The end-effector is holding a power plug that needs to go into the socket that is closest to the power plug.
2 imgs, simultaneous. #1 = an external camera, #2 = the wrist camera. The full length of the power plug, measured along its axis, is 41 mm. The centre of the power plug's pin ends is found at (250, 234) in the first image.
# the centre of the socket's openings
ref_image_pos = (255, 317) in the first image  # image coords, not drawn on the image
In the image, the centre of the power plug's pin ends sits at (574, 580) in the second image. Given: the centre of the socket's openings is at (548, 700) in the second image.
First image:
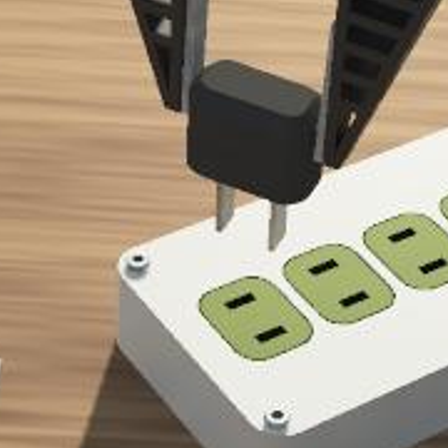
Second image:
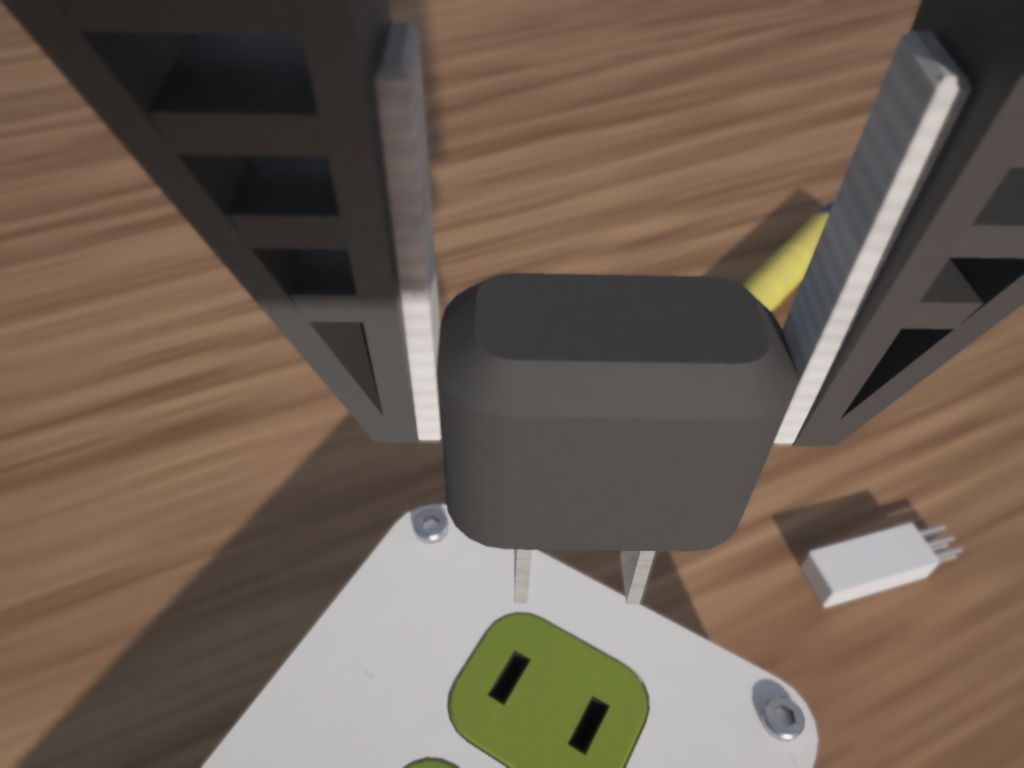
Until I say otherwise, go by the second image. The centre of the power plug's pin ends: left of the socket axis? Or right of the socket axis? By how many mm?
1 mm right
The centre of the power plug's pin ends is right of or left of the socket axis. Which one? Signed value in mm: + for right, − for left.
1
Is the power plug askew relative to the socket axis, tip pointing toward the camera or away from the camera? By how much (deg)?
2.9° toward
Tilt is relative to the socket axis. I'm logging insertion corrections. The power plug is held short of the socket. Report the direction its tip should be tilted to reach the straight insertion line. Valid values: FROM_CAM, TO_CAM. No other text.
FROM_CAM
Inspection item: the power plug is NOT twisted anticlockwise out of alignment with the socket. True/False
False
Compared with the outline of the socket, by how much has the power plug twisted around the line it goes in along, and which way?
Anticlockwise, 30.7°.
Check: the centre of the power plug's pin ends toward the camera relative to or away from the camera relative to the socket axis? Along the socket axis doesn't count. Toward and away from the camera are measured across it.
Away
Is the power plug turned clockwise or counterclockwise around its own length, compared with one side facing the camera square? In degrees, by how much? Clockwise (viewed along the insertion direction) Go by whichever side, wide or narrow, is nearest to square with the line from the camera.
11.9° counterclockwise
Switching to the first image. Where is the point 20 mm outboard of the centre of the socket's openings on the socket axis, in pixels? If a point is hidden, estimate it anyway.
(261, 253)
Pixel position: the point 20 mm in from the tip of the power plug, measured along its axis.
(254, 164)
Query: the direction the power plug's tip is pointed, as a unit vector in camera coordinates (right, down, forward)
[-0.07, 0.62, 0.78]
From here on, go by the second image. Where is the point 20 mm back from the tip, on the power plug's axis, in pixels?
(592, 475)
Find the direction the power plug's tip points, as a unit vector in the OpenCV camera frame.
[-0.03, 0.69, 0.72]
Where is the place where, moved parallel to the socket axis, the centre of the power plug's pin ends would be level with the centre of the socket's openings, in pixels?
(558, 671)
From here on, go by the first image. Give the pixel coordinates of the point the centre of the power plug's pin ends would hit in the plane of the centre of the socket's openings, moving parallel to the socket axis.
(241, 325)
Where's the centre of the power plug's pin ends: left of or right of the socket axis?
Left
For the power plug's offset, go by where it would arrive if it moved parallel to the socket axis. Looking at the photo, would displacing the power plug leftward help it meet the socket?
No
